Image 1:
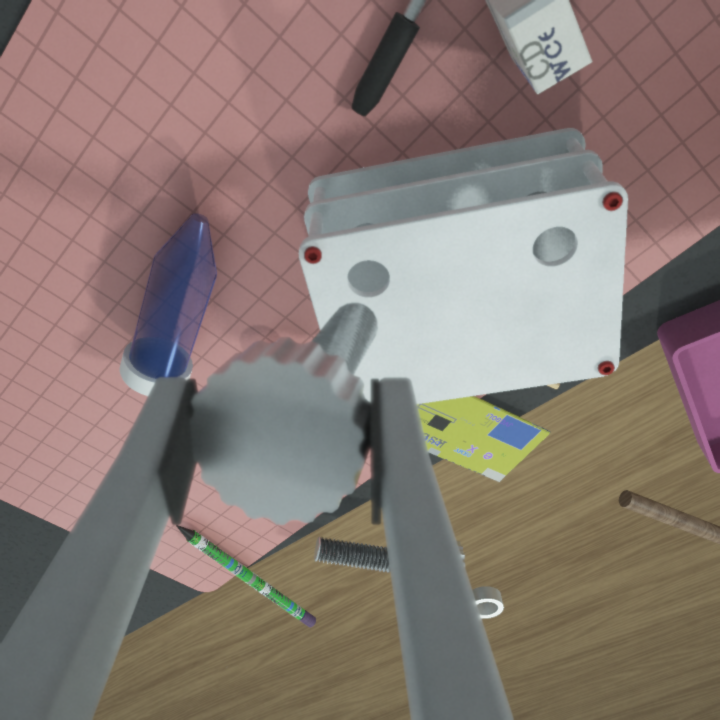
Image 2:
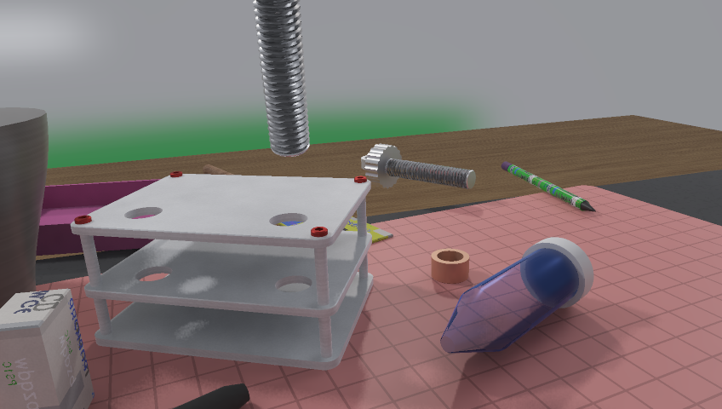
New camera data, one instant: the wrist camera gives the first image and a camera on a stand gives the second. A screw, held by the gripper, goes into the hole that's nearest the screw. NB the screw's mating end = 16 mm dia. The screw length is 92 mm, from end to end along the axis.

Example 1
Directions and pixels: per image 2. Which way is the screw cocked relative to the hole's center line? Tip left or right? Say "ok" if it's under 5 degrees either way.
ok
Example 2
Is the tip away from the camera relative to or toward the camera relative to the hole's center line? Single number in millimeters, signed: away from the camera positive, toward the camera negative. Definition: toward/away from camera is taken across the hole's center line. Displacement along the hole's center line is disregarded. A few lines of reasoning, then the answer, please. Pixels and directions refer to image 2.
Image 2: tip at [290, 146], hole at [288, 219]
Image 1: tip at [355, 324], hole at [368, 279]
Let g be the gap along the axis, d the offset away from image 2's camera, and s the offset to the right in image 2
s ≈ 3.0 mm
In image 2 it looks 28.9 mm out along the axis: 0.94 g + 0.33 d = 28.9
In image 1 it looks 14.9 mm out along the axis: 0.52 g + 0.74 d + 0.44 s = 14.9
Solving: g = 32.3 mm, d = -4.3 mm
=> -4.3
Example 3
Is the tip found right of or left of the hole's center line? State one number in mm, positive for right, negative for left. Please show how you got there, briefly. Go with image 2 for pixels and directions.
Tip at [290, 146], hole at [288, 219]
Gap along the axis ≈ 32.1 mm
Pushed straight in, it lands at [296, 221]
Its miss has a component of 7.3 px right
Scale that way ≈ 2.39 px/mm
Offset = 7.3 / 2.39 = 3.1 mm
=> 3.1
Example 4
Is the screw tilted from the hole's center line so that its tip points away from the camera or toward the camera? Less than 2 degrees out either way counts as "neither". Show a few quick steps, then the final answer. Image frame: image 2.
If it were straight, the screw would be seen about 78° from end-on
It's seen about 57° from end-on
Its rear end leans 78 - 57 = 21° toward the camera, so its tip points away from the camera
=> Away
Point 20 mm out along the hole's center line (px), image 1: [369, 308]
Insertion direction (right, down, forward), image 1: [0.00, -0.62, 0.79]
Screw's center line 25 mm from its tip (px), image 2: [284, 89]
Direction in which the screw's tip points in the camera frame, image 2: [-0.01, 0.77, 0.64]
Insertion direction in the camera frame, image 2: [0.03, 0.95, 0.31]
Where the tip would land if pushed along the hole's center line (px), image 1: [356, 275]
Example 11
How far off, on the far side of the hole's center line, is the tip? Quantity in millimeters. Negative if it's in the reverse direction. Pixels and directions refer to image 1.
-1.8
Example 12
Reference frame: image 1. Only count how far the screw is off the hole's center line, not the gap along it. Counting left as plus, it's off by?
4.7 mm
